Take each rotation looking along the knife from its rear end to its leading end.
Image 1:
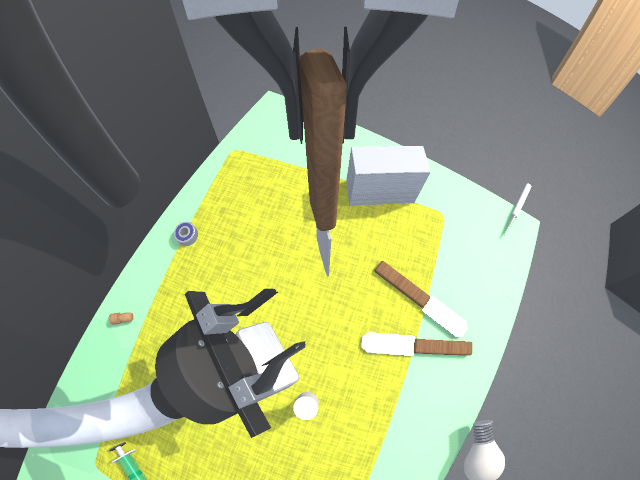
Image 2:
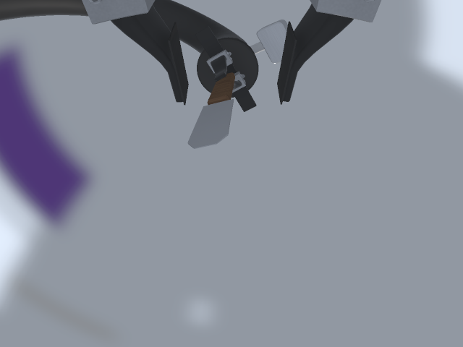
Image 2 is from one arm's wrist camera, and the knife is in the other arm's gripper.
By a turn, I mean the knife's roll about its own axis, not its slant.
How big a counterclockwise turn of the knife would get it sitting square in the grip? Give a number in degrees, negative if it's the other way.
-15

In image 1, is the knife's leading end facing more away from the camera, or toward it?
away

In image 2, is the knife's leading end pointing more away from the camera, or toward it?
toward
